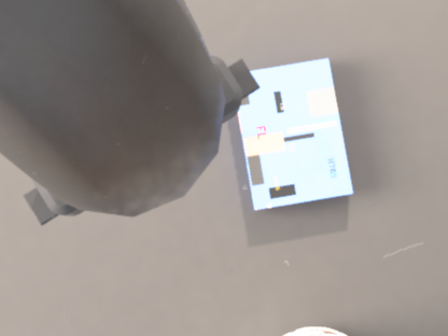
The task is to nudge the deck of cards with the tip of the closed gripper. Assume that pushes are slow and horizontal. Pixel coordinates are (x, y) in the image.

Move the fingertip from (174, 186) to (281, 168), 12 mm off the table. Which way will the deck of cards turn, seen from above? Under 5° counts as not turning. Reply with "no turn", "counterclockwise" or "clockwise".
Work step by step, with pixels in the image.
In the image, it goes mostly right.
The center of mass is at (291, 134).
The push's line passes below the center of mass.
Pushing right, below the center of mass, turns it counterclockwise.
Answer: counterclockwise
